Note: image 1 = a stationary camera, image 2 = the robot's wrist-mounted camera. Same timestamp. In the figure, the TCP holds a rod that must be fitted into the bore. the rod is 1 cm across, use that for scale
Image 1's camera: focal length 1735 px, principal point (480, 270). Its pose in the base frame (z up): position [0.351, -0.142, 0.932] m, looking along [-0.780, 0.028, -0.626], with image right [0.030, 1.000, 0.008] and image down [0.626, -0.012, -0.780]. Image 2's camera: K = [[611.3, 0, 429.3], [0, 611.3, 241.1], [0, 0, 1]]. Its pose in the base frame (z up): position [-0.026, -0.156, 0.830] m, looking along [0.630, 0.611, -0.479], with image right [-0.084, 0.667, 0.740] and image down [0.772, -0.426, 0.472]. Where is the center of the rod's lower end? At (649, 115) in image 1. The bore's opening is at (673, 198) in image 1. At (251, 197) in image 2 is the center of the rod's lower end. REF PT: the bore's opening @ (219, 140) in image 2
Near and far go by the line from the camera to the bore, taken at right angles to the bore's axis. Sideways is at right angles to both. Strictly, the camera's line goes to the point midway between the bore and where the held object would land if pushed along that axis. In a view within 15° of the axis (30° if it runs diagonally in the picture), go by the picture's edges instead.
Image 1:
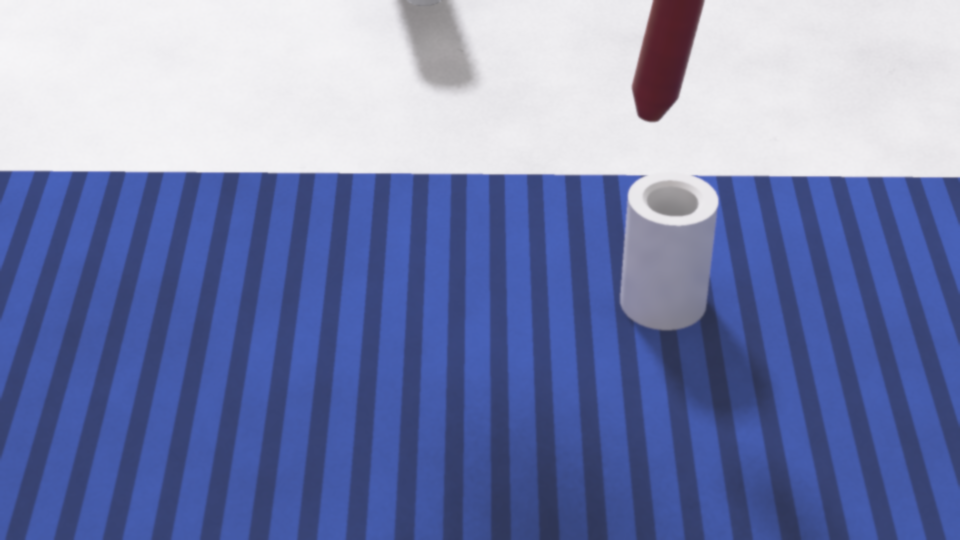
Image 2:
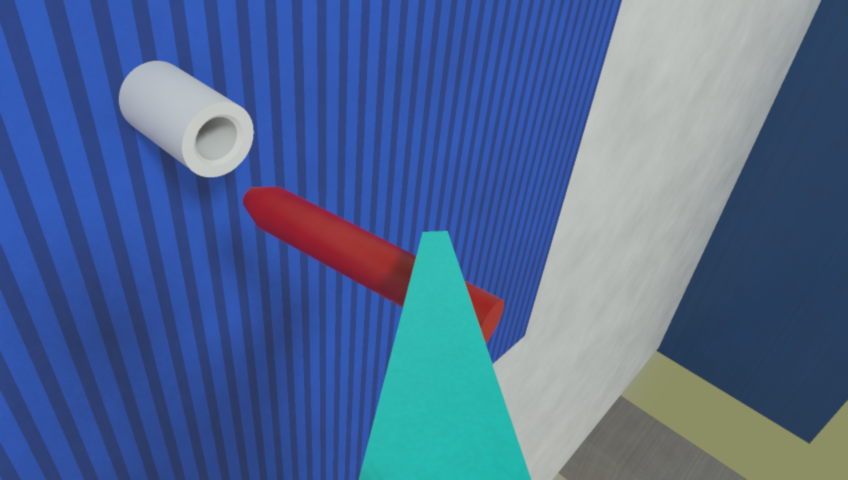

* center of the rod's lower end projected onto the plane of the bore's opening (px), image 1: (641, 202)
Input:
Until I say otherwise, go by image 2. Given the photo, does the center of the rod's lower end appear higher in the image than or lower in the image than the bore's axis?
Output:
lower
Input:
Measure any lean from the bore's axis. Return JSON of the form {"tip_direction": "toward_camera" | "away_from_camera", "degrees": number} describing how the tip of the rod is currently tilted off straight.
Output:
{"tip_direction": "toward_camera", "degrees": 5}
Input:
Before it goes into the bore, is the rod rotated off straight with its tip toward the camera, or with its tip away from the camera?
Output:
It's rotated with its tip toward the camera.
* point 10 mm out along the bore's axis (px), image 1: (676, 159)
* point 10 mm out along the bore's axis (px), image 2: (244, 157)
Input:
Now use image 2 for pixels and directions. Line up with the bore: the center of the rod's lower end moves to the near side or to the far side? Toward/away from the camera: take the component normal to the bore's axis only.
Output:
far side
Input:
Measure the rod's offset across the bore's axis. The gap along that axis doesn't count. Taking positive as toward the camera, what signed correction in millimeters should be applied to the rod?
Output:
-3.1 mm
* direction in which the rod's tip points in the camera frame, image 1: [-0.15, 0.77, 0.62]
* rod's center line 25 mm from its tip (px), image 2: (340, 245)
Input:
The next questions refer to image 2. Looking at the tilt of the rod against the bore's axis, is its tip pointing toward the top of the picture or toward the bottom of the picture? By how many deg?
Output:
6° down
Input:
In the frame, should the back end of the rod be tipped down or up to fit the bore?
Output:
down
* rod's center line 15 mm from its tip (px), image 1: (665, 53)
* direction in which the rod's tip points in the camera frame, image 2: [-0.83, -0.41, 0.38]
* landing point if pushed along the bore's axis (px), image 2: (194, 156)
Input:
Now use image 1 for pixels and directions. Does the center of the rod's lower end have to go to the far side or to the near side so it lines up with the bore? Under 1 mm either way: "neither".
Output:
far side
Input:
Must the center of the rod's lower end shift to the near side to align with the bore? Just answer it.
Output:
no
